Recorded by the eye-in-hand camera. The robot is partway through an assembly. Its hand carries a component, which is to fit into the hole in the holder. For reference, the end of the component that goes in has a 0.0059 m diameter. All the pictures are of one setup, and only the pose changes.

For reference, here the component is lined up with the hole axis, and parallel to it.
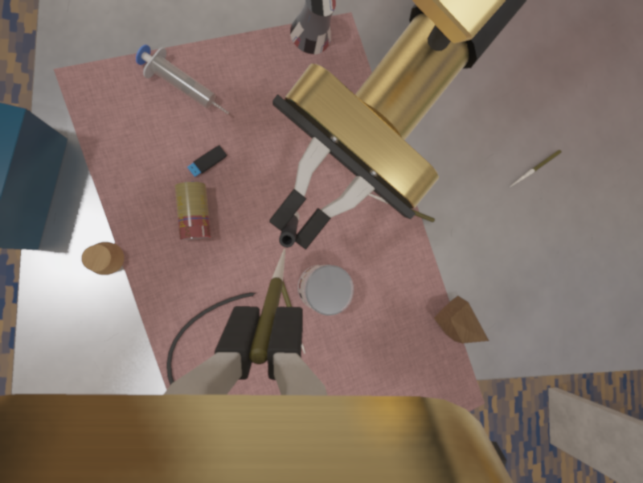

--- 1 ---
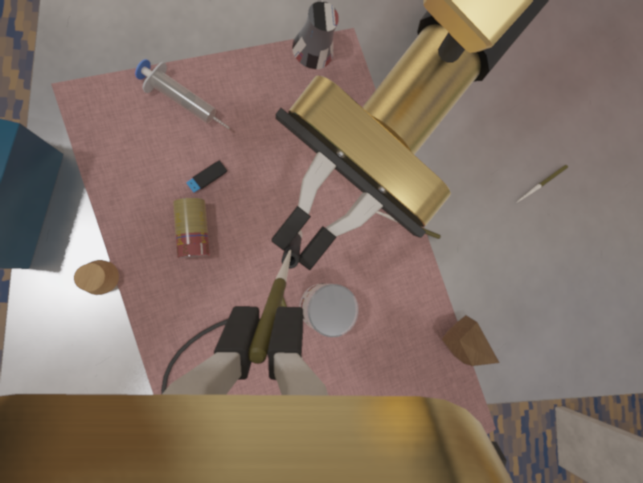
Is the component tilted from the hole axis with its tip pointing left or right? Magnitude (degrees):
Right, 2°

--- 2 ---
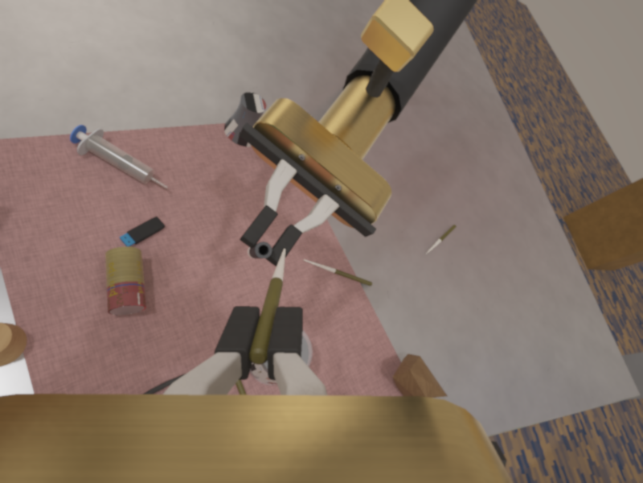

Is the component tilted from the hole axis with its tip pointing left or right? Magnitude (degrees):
Right, 14°

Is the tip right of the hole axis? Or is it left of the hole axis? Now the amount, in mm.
Right, 11.2 mm

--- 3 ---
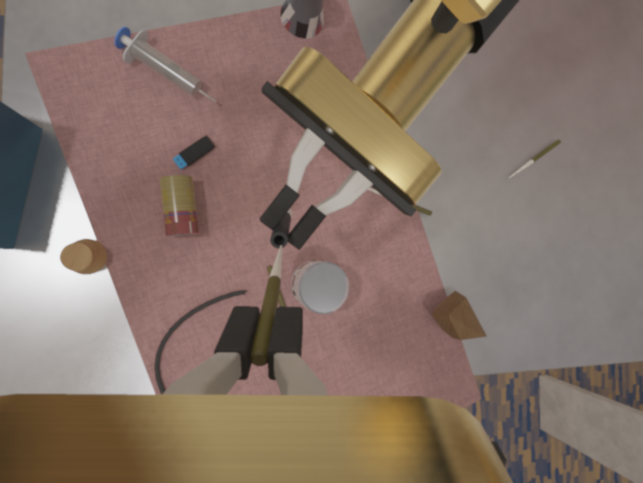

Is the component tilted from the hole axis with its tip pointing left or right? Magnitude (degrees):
0°

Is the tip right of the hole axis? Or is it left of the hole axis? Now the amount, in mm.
Right, 2.1 mm

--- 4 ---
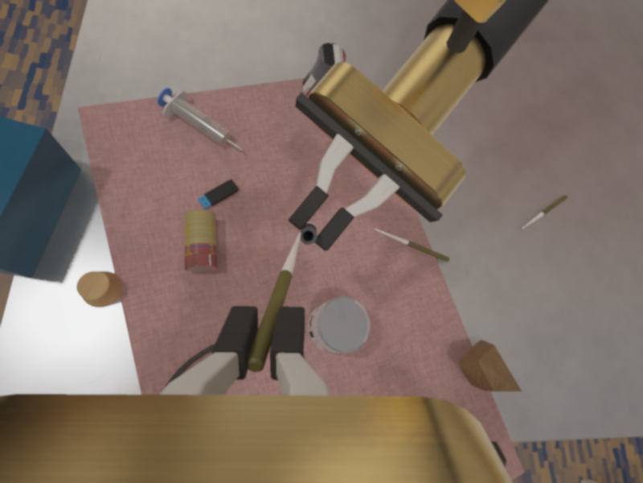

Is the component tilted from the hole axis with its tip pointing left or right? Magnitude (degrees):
Right, 7°

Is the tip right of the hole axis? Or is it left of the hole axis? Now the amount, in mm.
Left, 4.9 mm
